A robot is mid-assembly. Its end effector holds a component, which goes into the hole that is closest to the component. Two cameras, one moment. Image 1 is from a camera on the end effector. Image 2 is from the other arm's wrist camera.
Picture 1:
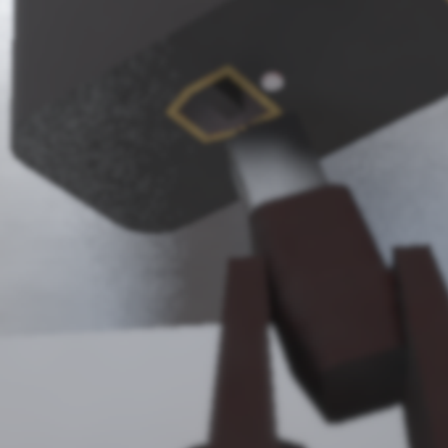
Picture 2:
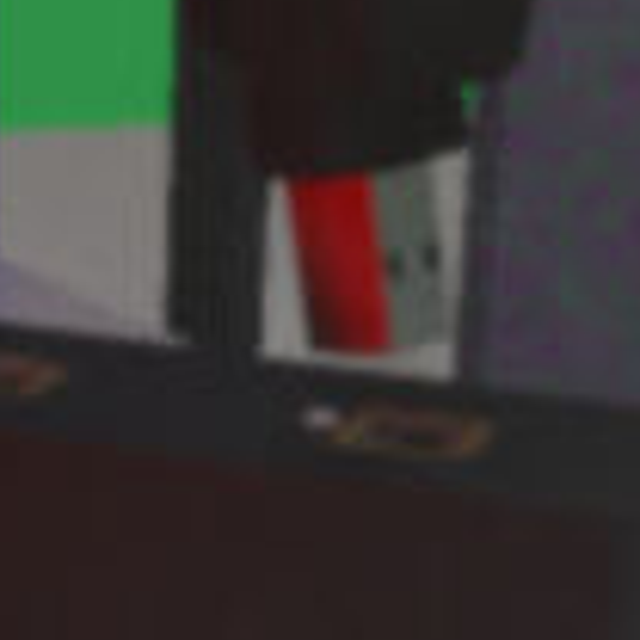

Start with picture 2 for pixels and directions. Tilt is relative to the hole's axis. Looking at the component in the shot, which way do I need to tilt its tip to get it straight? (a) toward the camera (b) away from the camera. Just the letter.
b
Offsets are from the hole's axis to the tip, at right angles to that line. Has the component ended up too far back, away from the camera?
Yes
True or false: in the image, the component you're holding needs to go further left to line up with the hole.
False
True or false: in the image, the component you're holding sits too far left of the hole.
True
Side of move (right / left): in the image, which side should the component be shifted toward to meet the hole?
Right
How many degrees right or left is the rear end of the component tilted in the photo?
11.2° left.
